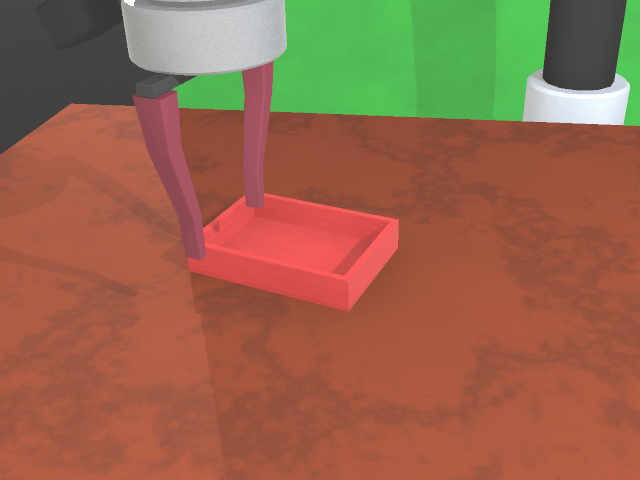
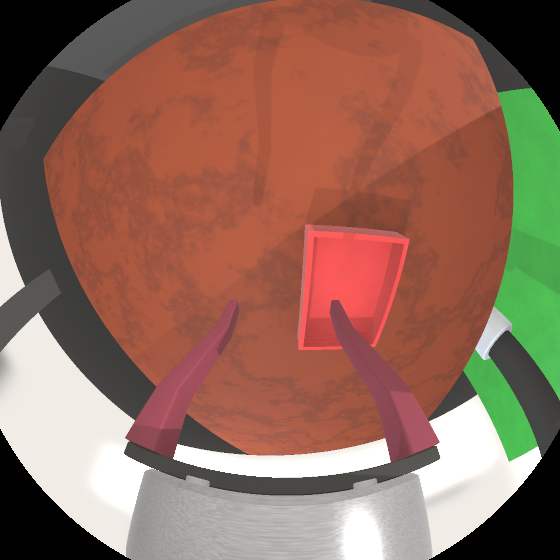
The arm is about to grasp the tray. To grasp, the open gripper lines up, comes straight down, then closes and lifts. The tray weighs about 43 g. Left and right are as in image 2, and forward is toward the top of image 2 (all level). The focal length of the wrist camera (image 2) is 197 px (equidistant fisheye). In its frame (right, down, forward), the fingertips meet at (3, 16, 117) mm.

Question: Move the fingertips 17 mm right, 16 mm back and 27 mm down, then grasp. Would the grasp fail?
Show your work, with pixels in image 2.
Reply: Open fingertips: (270, 303) and (342, 303)
Their height above the table: 18 mm
Way in: clear.
The fingers overlap it by 3 mm from their tips.
Width at the pads: 3 mm
Once gripped, the pads press on it head-on.
Weight: about 43 g
Center of mass: (347, 292), 36 mm horizontally from the middle of where it's gripped
The pads can hold that.
Answer: No.

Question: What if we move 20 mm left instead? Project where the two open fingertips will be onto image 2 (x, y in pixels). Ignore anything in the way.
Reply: (208, 304) and (298, 307)

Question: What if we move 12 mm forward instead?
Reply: (236, 288) and (333, 289)
